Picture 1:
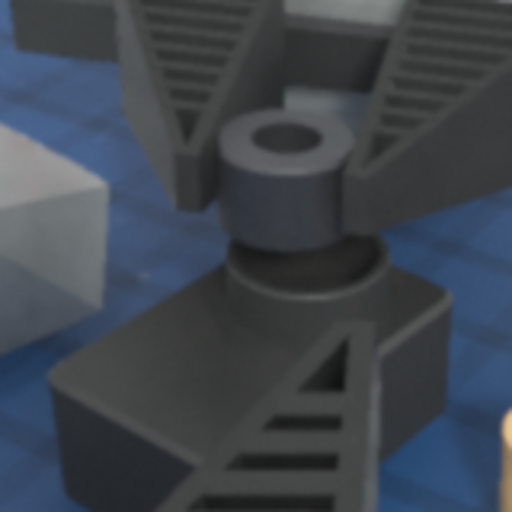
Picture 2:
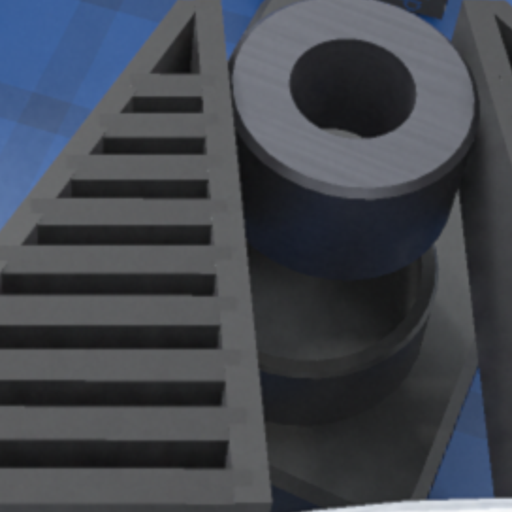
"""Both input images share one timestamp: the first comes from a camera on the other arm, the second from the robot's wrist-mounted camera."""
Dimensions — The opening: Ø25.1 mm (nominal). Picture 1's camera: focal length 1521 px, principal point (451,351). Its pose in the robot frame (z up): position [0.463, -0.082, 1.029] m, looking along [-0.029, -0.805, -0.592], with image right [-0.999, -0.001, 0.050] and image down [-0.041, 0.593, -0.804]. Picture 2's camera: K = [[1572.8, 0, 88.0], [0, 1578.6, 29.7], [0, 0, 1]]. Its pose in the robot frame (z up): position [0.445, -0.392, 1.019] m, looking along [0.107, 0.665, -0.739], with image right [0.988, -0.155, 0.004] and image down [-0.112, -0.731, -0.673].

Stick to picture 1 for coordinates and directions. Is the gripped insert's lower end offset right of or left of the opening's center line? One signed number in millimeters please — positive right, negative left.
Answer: -3.5
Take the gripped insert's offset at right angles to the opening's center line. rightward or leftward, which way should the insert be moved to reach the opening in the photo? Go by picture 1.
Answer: rightward
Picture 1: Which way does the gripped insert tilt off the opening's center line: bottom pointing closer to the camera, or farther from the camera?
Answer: Closer
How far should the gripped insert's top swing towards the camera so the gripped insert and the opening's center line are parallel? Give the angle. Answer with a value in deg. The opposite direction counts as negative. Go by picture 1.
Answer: 2
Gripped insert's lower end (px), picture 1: (287,215)
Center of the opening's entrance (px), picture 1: (308,251)
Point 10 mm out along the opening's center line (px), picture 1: (307,201)
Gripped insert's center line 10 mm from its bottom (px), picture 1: (287,162)
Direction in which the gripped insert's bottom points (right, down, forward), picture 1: [-0.06, 0.83, 0.56]
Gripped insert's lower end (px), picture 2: (333,176)
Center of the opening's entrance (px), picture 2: (298,252)
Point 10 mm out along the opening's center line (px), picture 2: (309,193)
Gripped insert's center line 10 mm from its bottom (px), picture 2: (346,116)
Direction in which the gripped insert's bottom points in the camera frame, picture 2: [0.00, 0.64, 0.77]
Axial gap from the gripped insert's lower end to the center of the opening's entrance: 8.6 mm
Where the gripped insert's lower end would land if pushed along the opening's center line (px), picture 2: (323,227)
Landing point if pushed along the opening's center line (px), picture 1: (287,258)
